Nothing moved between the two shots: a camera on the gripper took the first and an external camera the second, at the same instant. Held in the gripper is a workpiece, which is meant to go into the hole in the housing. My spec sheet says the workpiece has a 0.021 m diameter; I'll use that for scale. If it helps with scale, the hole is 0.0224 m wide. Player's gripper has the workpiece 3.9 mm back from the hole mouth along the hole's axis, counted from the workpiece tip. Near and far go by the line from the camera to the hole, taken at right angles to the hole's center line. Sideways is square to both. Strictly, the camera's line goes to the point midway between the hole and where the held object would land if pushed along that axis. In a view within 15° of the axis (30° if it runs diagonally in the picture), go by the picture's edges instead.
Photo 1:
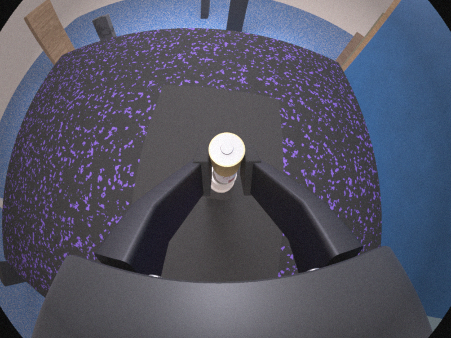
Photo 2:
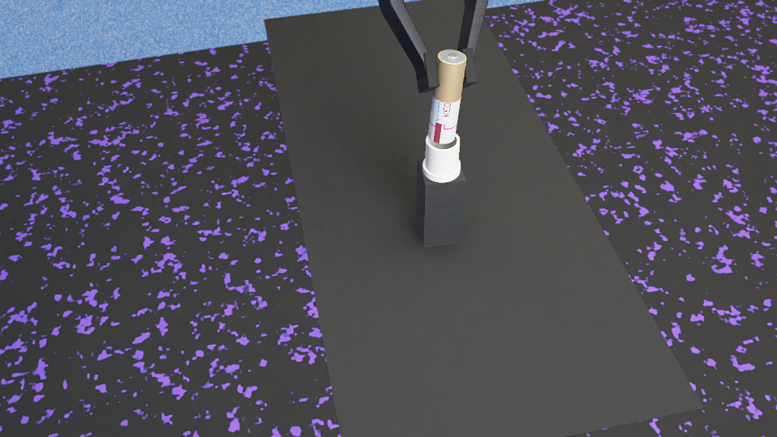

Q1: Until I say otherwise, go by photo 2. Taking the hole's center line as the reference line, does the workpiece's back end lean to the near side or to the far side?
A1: Far side
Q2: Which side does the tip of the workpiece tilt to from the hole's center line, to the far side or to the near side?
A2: Near side
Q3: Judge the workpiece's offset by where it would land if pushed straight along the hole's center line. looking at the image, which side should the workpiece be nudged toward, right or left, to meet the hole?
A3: right
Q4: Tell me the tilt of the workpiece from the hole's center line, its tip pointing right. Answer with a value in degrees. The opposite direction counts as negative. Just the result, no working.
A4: -4
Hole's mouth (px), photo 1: [223, 173]
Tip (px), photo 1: [225, 172]
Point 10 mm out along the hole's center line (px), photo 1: [224, 171]
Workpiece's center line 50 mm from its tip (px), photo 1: [226, 158]
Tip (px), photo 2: [441, 136]
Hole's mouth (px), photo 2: [442, 140]
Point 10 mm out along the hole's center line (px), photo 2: [443, 130]
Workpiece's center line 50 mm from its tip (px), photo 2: [448, 80]
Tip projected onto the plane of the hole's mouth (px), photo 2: [441, 140]
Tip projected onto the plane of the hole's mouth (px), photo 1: [224, 173]
